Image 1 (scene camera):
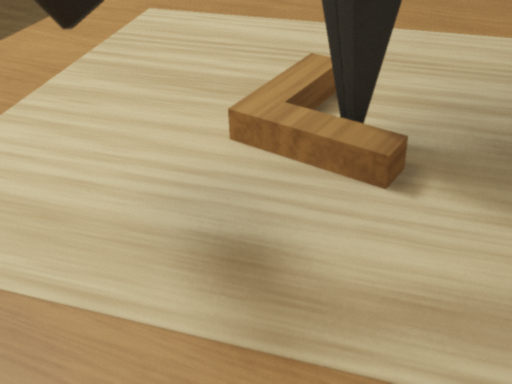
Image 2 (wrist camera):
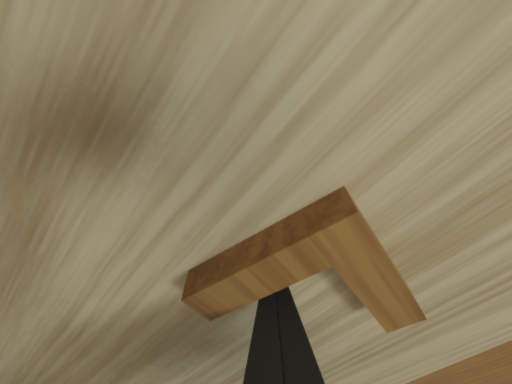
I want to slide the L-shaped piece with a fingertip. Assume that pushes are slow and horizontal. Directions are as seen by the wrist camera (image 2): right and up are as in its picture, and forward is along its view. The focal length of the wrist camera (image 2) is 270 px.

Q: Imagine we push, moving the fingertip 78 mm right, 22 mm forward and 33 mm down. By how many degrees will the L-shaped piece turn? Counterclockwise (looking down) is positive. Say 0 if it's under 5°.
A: 0

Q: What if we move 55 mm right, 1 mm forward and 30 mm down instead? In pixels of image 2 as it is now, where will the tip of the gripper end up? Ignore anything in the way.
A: [388, 348]
